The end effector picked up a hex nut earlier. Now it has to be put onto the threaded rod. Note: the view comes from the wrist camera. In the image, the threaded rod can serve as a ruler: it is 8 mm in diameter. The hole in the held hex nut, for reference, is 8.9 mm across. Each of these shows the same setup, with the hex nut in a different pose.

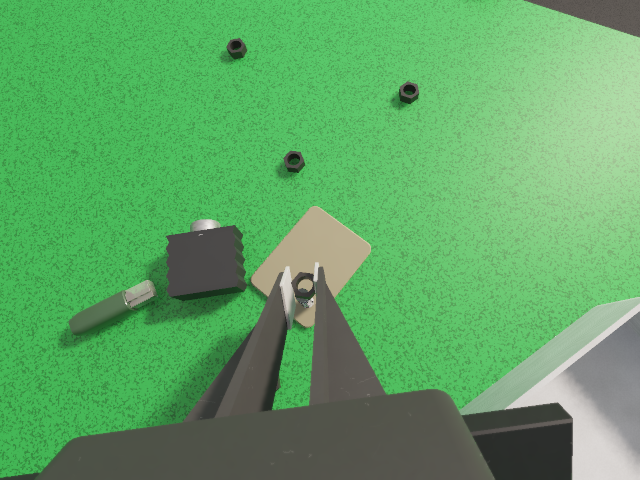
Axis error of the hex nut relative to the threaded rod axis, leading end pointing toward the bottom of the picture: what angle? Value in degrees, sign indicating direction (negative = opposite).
2.9

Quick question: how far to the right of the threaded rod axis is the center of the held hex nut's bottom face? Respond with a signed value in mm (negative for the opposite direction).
2.3

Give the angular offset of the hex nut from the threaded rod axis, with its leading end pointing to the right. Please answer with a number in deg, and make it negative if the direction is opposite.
0.0

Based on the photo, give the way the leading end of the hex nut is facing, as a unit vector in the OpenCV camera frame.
[0.05, 0.34, 0.94]

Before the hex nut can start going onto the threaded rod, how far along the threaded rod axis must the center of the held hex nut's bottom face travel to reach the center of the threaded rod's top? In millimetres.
Hard to tell from nearly end-on: about 0 to 16 mm. A look from the side would settle it.

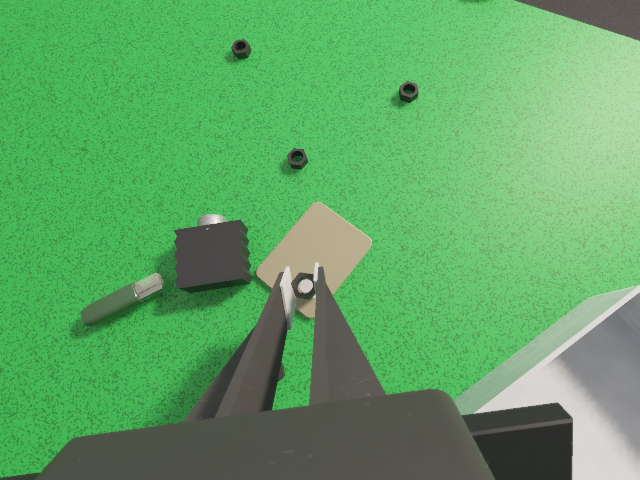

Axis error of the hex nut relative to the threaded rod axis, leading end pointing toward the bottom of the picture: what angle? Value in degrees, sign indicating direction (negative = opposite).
-0.1

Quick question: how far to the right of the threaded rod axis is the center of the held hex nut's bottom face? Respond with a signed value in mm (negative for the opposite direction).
1.2

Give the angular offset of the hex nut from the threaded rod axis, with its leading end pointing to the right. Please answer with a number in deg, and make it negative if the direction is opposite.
1.1

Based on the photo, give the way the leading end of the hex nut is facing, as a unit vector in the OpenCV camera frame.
[0.07, 0.29, 0.96]

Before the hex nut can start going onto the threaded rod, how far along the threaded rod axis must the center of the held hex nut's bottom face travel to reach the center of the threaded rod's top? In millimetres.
Hard to tell from nearly end-on: about 1 to 23 mm. A look from the side would settle it.

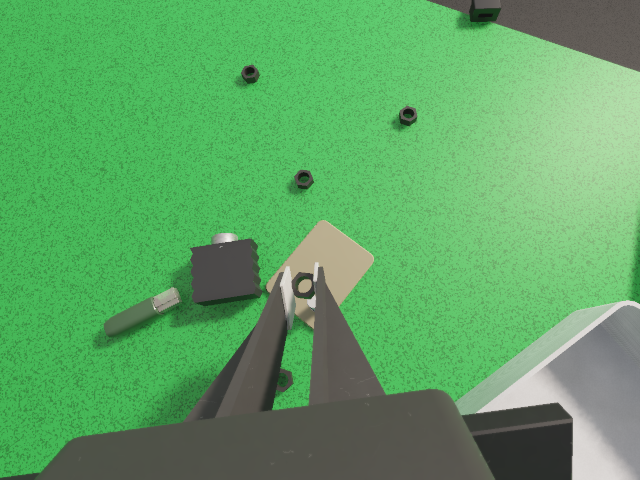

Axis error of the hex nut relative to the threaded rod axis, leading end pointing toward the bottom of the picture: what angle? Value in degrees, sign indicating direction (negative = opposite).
2.8

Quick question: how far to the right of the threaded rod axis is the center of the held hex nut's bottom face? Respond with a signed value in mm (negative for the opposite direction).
-0.8

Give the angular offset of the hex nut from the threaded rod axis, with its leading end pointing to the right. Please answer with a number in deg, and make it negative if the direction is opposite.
6.0

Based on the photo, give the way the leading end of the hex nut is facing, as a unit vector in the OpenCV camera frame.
[0.15, 0.33, 0.93]

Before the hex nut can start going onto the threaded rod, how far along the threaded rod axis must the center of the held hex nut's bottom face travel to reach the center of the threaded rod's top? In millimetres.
Hard to tell from nearly end-on: about 21 to 45 mm. A look from the side would settle it.

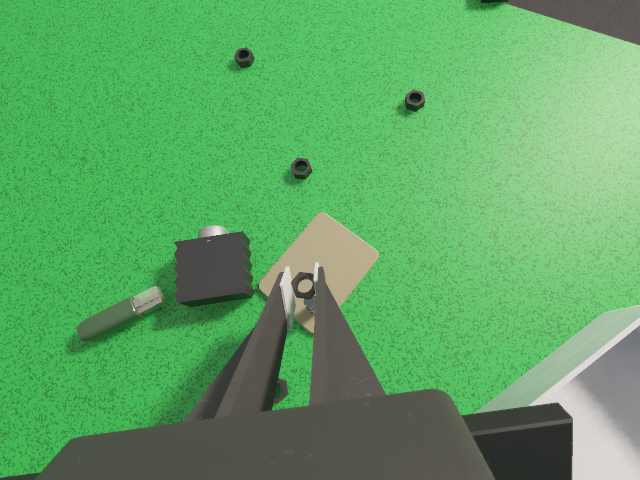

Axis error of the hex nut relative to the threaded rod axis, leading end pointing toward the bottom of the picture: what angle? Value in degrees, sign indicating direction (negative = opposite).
2.4

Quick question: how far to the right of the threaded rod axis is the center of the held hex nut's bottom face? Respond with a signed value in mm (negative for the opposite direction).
-2.2

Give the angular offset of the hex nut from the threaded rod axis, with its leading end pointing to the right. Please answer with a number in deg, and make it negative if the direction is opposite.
1.6

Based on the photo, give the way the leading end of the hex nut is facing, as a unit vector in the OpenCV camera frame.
[0.08, 0.35, 0.93]

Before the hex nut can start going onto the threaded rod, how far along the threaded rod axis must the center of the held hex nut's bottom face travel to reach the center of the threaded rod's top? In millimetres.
Hard to tell from nearly end-on: about 0 to 17 mm. A look from the side would settle it.

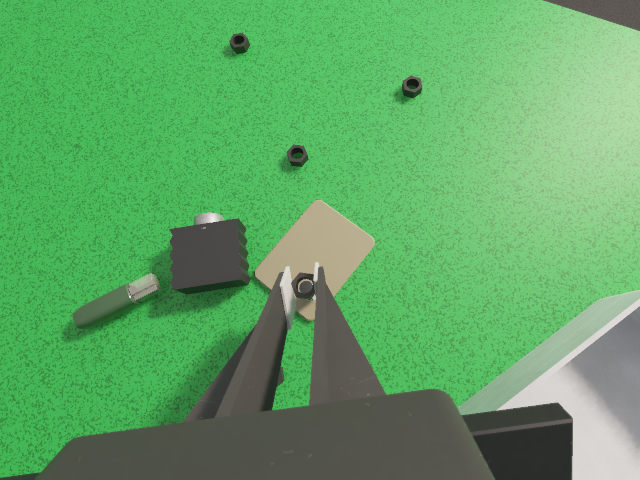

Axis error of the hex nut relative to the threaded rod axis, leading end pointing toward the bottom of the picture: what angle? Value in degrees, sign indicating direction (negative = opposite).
0.0

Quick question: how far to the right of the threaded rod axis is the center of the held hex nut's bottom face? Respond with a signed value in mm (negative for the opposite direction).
0.0

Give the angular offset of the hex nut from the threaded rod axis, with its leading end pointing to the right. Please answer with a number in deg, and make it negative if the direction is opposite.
0.0

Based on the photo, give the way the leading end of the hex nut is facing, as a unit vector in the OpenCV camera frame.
[0.05, 0.29, 0.96]

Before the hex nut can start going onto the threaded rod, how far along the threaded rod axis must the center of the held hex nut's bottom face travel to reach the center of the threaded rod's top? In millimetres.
Hard to tell from nearly end-on: about 0 to 15 mm. A look from the side would settle it.

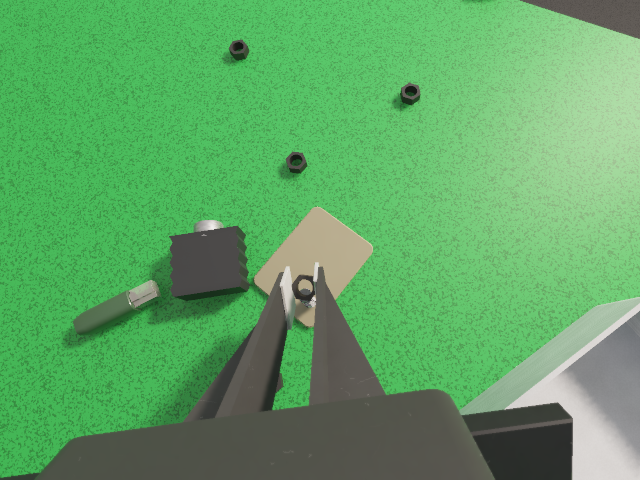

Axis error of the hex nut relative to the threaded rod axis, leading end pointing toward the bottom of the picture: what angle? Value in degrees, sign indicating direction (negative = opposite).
-15.1

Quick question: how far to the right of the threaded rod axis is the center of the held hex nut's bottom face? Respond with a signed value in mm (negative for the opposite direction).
1.2

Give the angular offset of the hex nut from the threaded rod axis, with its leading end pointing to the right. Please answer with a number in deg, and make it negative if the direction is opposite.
2.6

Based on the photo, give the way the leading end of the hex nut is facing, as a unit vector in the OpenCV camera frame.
[0.09, 0.03, 1.00]

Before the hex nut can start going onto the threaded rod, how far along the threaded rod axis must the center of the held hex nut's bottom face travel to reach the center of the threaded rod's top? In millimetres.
Hard to tell from nearly end-on: about 0 to 17 mm. A look from the side would settle it.

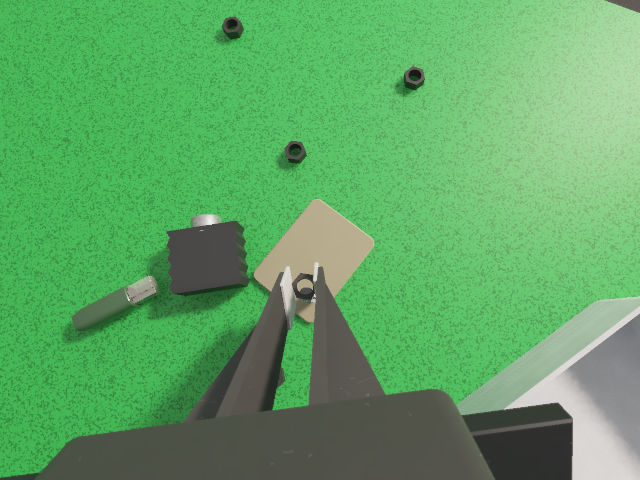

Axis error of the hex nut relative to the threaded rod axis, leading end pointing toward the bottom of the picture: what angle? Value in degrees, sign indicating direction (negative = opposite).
1.3

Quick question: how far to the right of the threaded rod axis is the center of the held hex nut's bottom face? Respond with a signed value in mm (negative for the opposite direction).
-0.5

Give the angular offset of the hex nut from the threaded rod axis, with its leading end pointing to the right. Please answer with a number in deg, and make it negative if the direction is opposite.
-8.2

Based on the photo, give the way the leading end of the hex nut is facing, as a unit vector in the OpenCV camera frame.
[-0.11, 0.23, 0.97]

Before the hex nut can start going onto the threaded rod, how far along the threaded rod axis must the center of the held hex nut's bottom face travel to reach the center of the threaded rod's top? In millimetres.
Hard to tell from nearly end-on: about 0 to 15 mm. A look from the side would settle it.
